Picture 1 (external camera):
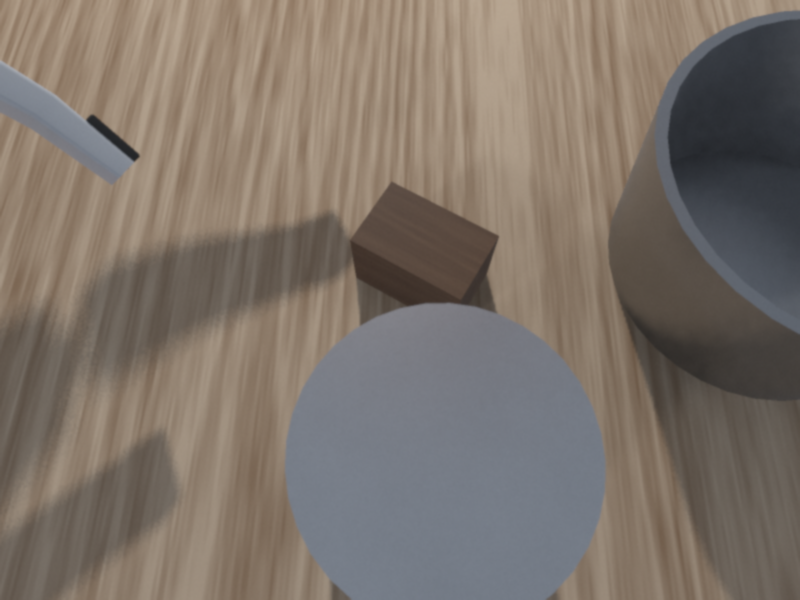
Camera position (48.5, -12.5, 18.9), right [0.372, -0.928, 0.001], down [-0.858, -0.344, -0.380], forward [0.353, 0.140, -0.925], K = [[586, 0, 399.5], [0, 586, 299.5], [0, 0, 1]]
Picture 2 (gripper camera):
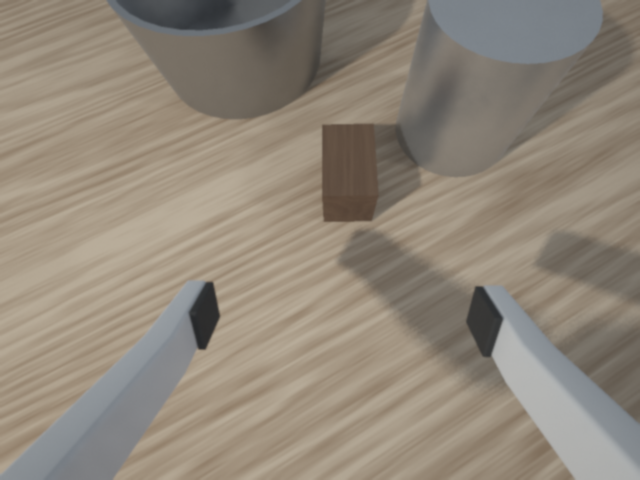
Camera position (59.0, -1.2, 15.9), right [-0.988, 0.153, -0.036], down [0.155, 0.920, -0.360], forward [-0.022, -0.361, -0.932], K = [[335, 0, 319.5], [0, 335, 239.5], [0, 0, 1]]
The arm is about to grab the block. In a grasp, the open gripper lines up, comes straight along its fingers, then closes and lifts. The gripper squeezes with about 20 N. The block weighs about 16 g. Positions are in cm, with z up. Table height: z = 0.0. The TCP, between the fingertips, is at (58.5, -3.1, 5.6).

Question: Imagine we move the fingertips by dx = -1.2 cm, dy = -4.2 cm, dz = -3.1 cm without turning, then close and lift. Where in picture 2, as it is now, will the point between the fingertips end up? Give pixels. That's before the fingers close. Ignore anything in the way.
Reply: (348, 215)

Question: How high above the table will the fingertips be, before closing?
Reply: 2.6 cm

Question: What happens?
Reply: The fingers miss it, and close on air.
